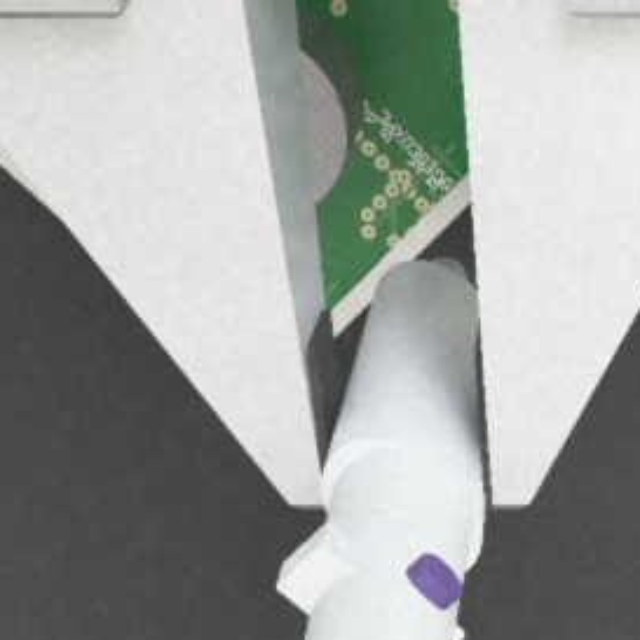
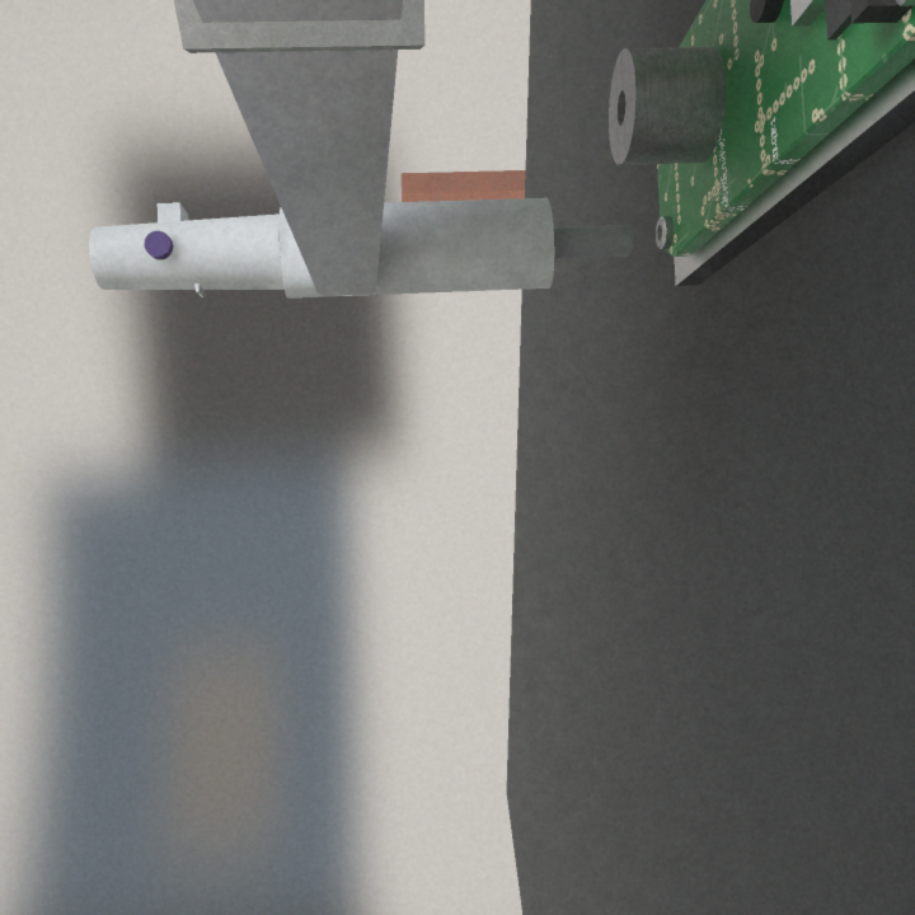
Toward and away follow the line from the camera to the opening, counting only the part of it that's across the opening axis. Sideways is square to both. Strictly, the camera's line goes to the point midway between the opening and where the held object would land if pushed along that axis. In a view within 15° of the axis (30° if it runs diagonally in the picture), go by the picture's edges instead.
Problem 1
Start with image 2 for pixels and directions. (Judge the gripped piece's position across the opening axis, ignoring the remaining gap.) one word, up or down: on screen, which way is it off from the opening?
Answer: down
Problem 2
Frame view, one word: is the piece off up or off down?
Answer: down
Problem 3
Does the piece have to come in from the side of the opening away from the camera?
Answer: No
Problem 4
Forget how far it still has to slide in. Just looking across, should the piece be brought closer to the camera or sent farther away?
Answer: farther away
